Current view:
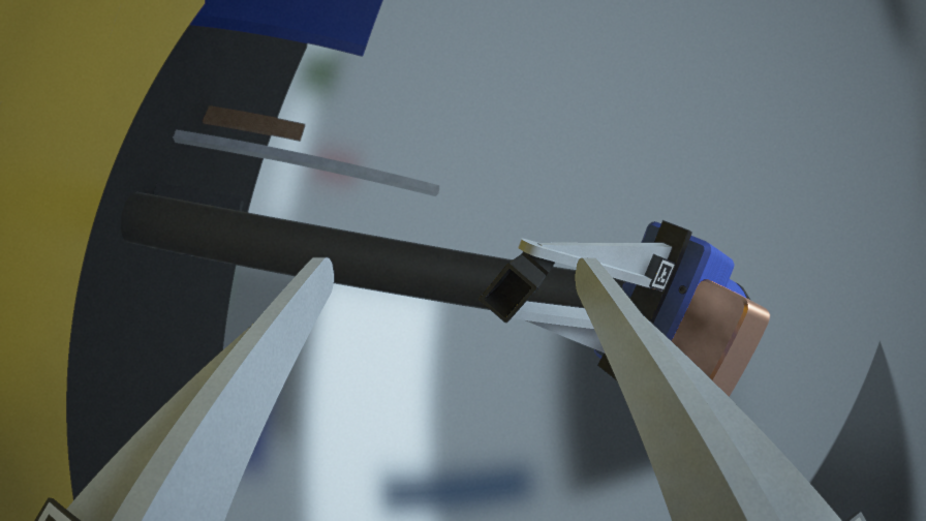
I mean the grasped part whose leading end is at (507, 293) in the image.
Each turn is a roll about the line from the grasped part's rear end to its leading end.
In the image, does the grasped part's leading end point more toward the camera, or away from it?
toward
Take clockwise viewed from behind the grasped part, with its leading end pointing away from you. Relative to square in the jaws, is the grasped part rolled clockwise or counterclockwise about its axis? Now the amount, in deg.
18 degrees counterclockwise
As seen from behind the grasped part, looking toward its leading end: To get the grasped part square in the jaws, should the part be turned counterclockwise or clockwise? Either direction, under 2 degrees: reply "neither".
clockwise
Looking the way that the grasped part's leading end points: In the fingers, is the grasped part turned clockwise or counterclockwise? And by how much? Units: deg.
18 degrees counterclockwise
